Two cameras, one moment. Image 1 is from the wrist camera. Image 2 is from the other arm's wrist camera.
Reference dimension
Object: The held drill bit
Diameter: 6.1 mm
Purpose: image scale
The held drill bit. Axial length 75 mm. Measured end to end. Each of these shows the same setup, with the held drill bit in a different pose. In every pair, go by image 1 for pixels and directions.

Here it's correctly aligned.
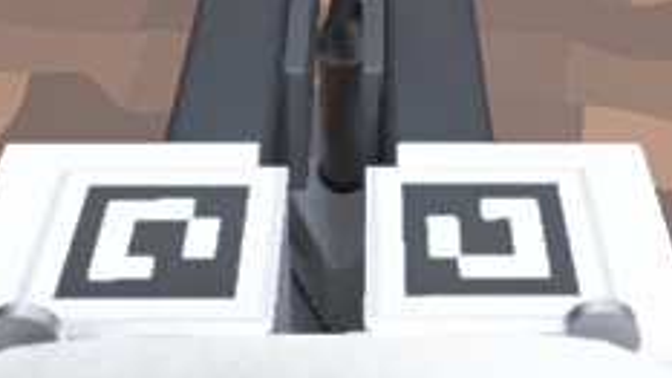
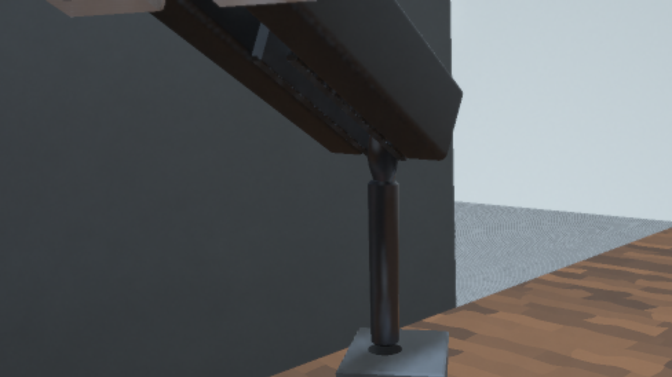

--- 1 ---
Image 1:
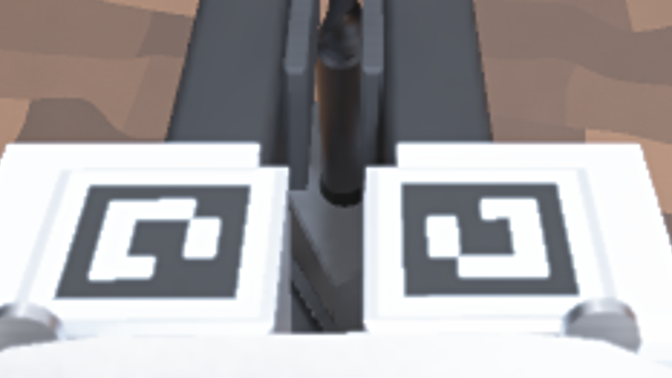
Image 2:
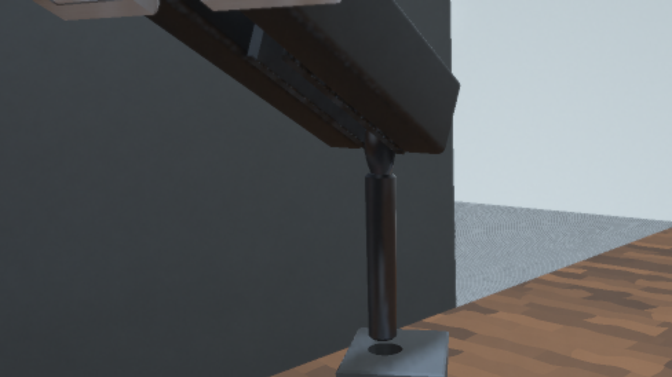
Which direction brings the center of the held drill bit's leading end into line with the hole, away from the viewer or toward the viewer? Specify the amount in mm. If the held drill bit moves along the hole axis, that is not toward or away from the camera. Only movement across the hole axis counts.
0 mm

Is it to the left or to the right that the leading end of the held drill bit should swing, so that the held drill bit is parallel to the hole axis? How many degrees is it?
0°

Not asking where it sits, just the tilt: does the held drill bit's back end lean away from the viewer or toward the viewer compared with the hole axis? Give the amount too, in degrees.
0°

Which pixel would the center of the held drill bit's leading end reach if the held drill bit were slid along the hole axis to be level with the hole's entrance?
(343, 184)

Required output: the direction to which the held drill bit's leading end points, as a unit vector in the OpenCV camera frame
[-0.06, 0.64, 0.77]
